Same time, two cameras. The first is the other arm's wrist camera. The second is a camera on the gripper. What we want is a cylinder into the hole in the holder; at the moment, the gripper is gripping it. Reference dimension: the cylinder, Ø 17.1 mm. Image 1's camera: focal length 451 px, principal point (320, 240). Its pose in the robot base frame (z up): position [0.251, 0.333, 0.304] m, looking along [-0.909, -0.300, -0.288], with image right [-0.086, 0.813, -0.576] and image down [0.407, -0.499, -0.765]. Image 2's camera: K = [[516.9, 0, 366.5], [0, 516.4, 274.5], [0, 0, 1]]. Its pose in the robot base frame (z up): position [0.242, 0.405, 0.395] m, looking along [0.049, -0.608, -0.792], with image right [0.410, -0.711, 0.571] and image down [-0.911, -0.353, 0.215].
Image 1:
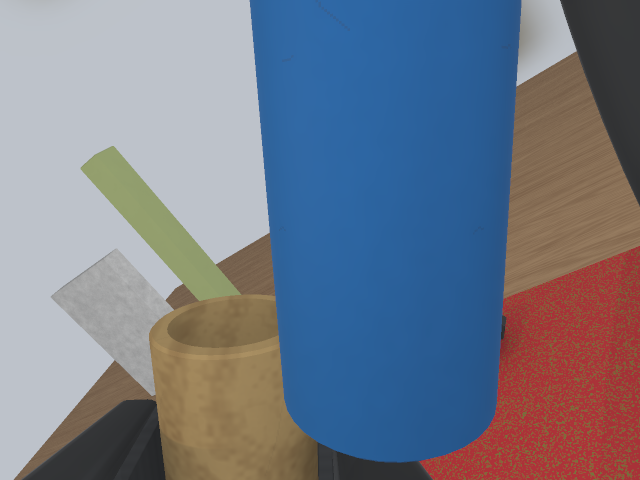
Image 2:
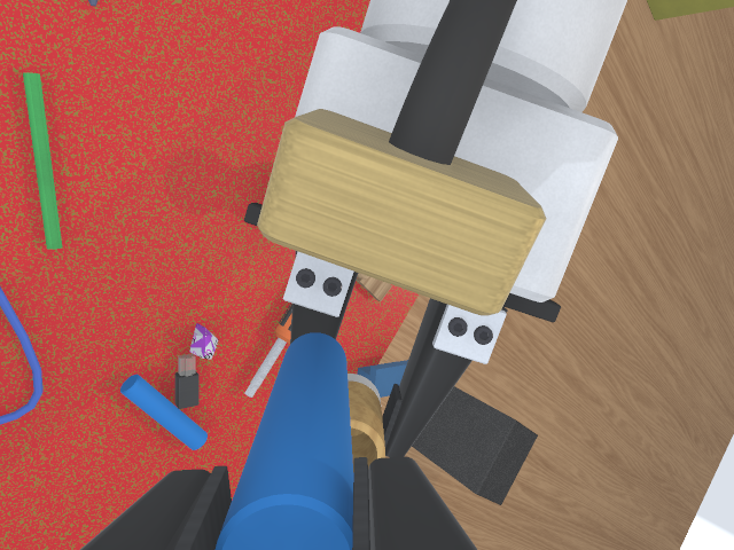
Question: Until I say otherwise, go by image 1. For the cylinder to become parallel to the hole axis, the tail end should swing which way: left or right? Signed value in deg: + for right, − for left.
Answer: +2
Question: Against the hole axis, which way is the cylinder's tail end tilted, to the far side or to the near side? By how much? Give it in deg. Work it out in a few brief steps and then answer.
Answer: If it were straight, the cylinder would be seen about 59° from end-on
It's seen about 55° from end-on
Its tail end leans 59 - 55 = 4° to the near side, so its tip points to the far side
Answer: near side, 4°
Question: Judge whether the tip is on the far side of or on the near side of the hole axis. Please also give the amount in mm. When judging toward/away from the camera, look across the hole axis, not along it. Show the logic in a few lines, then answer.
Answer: Image 1: tip at (386, 393), hole at (233, 319)
Image 2: tip at (315, 362), hole at (347, 456)
Let g be the gap along the axis, d the offset away from image 1's camera, and s the offset to the right in image 1
s ≈ 15.7 mm
In image 1 it looks -7.5 mm out along the axis: 0.93 g + 0.36 d - 0.05 s = -7.5
In image 2 it looks -23.9 mm out along the axis: 0.49 g + 0.85 d - 0.18 s = -23.9
Solving: g = 3.1 mm, d = -26.6 mm
Answer: near side, 26.6 mm
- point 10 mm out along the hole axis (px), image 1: (228, 250)
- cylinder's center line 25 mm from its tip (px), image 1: (382, 79)
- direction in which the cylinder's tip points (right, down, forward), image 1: [0.05, 0.96, 0.27]
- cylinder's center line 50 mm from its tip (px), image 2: (303, 444)
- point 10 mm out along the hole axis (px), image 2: (346, 475)
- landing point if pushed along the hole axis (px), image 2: (316, 358)
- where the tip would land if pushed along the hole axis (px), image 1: (386, 425)
